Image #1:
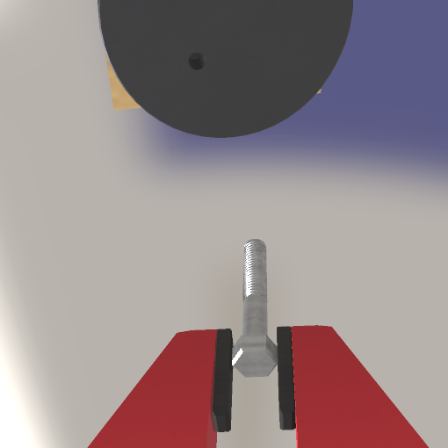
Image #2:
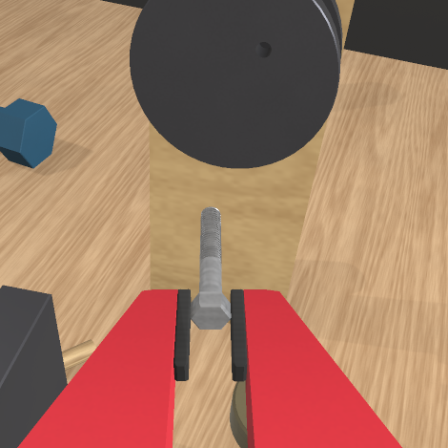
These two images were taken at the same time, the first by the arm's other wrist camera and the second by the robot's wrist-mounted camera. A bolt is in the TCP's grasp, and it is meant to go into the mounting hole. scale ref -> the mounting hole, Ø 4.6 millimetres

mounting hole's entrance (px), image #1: (196, 61)
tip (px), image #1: (255, 247)
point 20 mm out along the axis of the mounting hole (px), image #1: (207, 94)
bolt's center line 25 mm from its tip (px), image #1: (254, 350)
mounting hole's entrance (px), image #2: (263, 49)
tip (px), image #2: (210, 214)
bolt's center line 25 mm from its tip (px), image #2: (210, 306)
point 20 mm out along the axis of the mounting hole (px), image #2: (254, 79)
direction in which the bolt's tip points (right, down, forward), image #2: [0.01, -0.70, 0.71]
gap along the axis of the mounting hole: 81.3 mm
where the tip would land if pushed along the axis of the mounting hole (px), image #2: (262, 49)
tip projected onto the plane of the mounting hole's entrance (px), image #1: (197, 61)

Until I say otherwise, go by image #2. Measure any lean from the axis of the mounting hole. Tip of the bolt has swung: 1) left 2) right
1

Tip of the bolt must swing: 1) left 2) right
2
